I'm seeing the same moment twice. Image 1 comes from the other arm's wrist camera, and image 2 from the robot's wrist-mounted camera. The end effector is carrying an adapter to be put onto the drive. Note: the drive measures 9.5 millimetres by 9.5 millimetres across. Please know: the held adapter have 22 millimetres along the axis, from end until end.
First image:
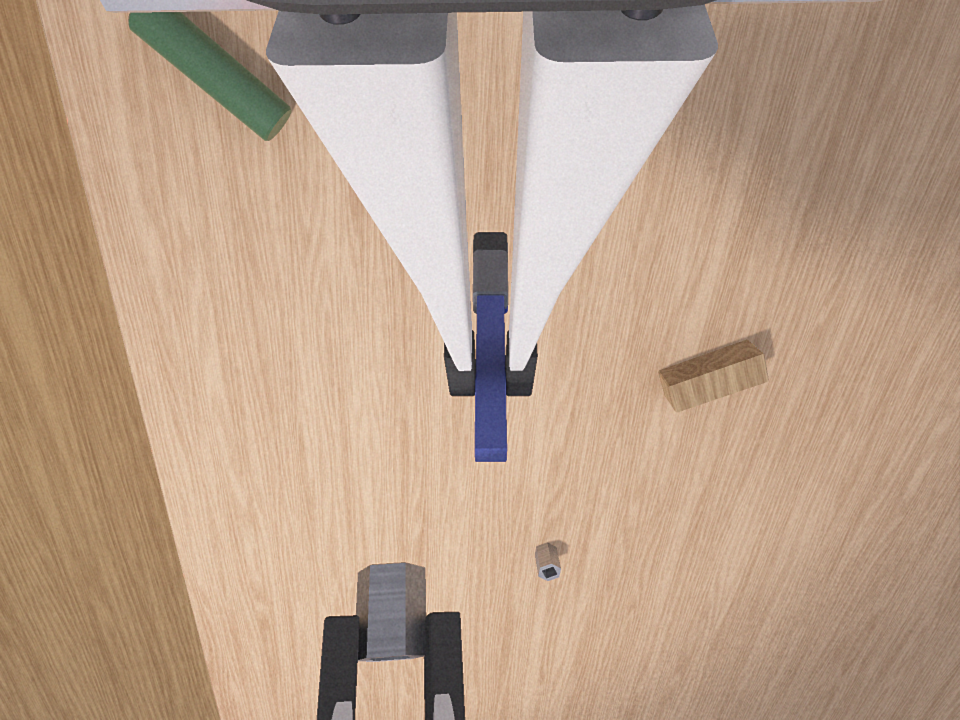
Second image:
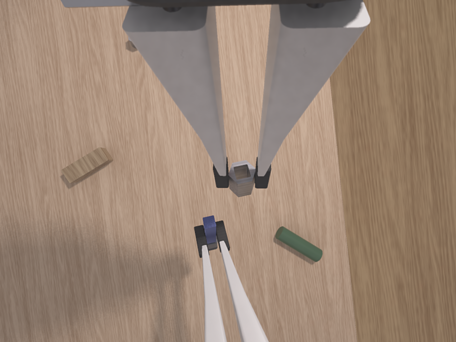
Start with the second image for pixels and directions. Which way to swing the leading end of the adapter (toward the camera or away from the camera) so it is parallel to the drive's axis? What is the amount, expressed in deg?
1 degree away
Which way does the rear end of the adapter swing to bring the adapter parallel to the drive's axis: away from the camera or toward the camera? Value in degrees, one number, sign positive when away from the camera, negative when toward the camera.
-1
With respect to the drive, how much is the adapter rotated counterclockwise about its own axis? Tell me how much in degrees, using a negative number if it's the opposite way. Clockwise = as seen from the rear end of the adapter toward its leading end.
-2
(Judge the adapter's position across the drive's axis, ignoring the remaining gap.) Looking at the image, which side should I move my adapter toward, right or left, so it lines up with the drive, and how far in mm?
Left, 22.5 mm
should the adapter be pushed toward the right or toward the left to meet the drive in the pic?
toward the left
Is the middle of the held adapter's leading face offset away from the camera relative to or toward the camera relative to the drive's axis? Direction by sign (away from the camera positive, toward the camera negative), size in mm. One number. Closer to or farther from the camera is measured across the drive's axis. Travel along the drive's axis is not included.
21.1
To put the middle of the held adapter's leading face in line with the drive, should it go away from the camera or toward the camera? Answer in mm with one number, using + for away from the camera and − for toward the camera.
-21.1
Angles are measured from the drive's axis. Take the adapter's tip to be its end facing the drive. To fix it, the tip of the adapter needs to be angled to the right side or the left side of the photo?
It needs to be angled to the left side.
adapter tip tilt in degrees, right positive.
5
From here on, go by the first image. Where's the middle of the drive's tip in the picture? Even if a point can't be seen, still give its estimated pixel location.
[490, 455]
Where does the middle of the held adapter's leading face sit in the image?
[391, 569]
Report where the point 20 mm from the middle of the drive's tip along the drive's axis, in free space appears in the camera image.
[490, 523]
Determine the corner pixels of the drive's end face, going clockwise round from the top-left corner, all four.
[474, 448], [507, 448], [506, 462], [475, 462]
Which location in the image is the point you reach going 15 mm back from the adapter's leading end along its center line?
[390, 627]
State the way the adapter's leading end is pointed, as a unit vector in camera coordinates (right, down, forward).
[-0.07, -0.85, 0.53]
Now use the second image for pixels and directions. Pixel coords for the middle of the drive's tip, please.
[209, 221]
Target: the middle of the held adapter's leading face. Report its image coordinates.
[241, 186]
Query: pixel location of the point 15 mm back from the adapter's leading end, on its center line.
[242, 176]
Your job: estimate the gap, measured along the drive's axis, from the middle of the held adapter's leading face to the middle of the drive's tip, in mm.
29.1
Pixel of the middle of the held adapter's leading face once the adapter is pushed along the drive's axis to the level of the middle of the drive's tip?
[238, 200]
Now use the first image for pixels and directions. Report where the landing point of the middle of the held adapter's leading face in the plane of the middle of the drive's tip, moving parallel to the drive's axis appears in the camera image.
[401, 472]
